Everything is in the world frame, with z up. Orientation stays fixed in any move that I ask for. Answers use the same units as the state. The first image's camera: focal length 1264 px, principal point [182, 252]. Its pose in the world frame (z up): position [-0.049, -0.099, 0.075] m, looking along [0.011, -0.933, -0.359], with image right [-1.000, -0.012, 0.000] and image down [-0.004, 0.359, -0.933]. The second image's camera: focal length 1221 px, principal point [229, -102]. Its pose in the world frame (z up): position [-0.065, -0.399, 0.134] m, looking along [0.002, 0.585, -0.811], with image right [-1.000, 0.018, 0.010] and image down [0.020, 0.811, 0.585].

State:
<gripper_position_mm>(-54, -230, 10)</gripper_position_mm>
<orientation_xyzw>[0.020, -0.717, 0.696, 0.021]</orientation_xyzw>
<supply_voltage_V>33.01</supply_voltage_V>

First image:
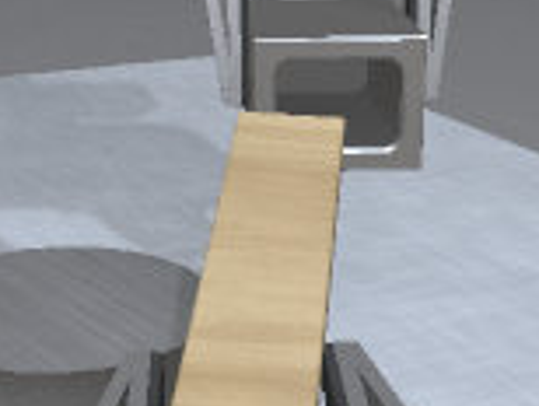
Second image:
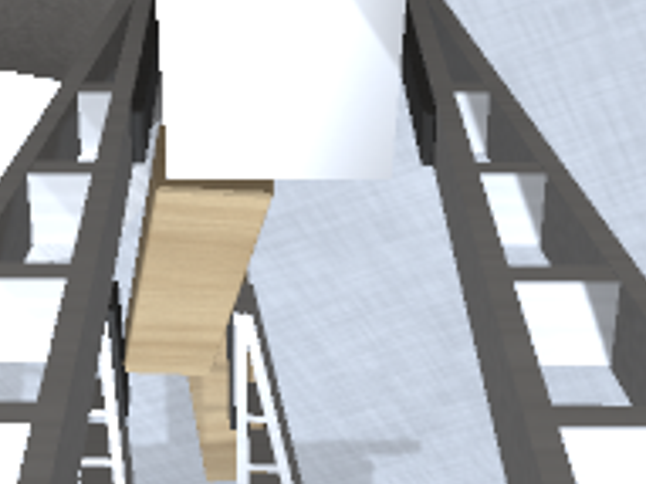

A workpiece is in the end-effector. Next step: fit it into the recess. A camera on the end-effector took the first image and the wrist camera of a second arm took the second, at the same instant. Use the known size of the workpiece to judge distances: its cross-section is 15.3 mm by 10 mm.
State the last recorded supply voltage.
33.01 V

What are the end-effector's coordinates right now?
(-54, -230, 10)
